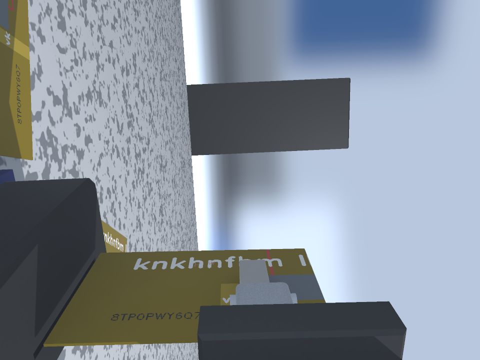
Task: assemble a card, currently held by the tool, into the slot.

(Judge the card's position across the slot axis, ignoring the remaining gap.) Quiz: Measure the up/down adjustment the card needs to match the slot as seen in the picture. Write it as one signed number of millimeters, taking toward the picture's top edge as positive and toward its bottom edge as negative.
-3 mm
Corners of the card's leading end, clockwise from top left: (99, 254), (99, 256), (45, 343), (44, 340)
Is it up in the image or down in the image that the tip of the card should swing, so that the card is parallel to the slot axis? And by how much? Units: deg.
1° down
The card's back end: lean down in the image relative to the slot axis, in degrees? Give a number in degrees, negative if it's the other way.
1
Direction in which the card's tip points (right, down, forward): [-1.00, 0.02, -0.02]
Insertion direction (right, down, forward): [-1.00, 0.05, -0.01]
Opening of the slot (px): (70, 298)
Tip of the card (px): (77, 291)
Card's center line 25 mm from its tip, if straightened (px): (147, 287)
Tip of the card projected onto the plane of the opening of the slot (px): (70, 291)
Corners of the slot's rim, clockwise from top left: (94, 257), (95, 261), (35, 359), (33, 353)
